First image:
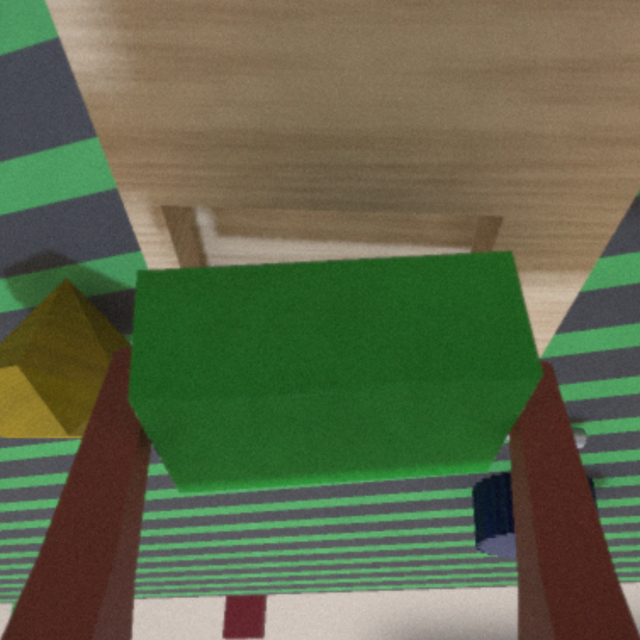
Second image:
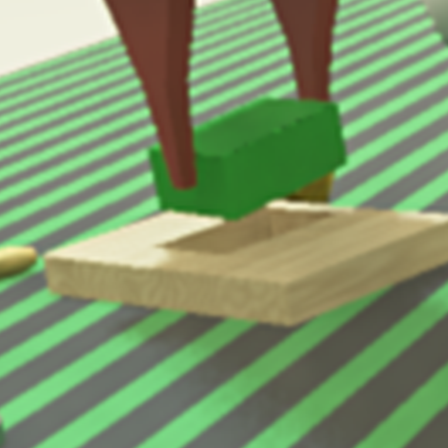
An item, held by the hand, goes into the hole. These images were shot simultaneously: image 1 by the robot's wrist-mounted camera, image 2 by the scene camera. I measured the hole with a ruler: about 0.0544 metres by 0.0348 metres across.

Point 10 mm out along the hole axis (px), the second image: (243, 199)
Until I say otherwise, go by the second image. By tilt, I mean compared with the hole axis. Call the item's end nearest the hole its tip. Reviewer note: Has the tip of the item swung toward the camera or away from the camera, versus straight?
The tip has swung 6° away from the camera.
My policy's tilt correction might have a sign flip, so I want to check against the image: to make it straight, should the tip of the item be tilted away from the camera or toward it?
The tip should be tilted toward the camera.
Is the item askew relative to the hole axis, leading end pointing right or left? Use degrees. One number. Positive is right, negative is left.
3
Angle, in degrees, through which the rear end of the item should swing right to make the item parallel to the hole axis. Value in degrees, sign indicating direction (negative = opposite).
3
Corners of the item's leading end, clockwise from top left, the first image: (140, 269), (508, 250), (466, 365), (183, 383)
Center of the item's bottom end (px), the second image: (255, 188)
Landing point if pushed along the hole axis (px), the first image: (329, 255)
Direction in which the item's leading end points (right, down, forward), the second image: [0.16, 0.91, 0.37]
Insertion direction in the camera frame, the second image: [0.12, 0.95, 0.27]
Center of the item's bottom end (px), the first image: (326, 324)
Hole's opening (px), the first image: (331, 275)
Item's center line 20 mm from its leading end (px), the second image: (243, 128)
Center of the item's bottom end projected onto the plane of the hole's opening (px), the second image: (261, 230)
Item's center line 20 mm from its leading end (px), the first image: (336, 435)
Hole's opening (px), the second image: (247, 229)
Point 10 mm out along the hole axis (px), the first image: (330, 322)
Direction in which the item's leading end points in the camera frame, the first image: [-0.08, -0.88, 0.46]
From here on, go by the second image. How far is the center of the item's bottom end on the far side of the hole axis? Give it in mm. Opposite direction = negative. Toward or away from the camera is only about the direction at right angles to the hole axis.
-4
